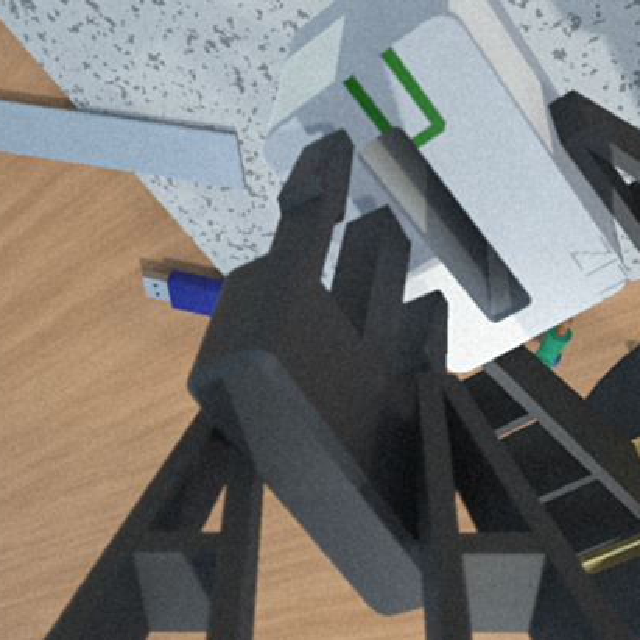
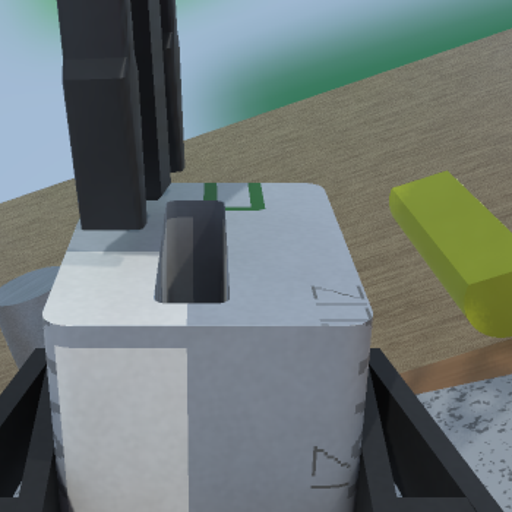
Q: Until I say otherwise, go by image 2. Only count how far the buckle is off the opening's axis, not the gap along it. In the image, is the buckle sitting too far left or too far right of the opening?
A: Left

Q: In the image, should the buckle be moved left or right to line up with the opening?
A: Right

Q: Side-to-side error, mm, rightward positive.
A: -5 mm

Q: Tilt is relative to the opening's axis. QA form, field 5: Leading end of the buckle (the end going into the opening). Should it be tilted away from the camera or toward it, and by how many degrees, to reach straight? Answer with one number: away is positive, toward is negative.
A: 3°

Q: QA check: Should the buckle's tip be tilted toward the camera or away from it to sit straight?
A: The tip should be tilted 3° away from the camera.

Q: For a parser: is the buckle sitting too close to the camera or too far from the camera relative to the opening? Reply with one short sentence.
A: It is too far from the camera.

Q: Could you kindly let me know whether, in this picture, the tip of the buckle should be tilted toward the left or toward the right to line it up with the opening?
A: The tip should be tilted toward the left.

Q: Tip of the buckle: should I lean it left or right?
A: Left.

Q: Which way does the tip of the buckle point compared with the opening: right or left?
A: Right
